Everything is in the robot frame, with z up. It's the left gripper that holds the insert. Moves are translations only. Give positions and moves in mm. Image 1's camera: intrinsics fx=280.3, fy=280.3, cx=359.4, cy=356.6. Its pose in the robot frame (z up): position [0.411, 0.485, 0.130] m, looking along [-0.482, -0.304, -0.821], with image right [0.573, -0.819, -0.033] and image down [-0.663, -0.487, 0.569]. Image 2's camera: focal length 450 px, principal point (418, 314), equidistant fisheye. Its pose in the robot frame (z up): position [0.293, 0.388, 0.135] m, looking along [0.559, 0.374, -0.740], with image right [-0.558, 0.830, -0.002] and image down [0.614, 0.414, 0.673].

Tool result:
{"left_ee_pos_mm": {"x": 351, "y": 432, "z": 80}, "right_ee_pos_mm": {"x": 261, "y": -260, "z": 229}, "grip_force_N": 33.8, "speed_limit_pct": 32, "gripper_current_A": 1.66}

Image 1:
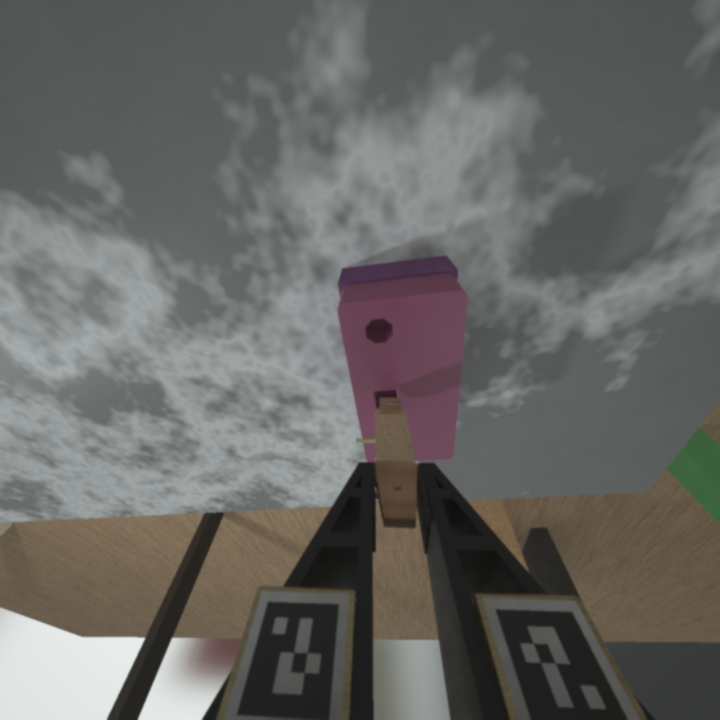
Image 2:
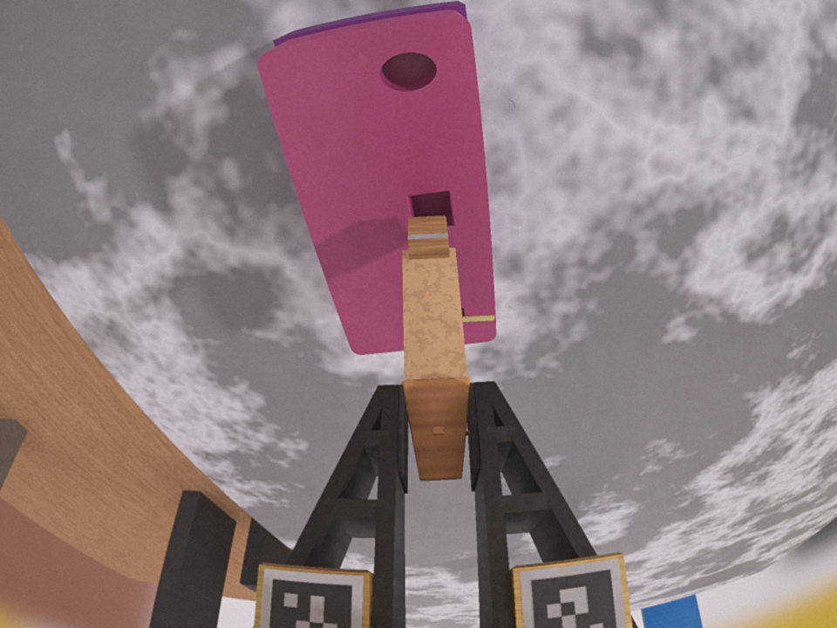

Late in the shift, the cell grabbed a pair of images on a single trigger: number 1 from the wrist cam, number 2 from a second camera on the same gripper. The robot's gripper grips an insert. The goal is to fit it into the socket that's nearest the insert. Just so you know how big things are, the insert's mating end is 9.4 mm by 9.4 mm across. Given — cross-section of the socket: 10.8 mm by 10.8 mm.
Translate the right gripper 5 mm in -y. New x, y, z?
{"x": 261, "y": -265, "z": 229}
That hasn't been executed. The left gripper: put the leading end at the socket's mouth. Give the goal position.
{"x": 349, "y": 432, "z": 74}
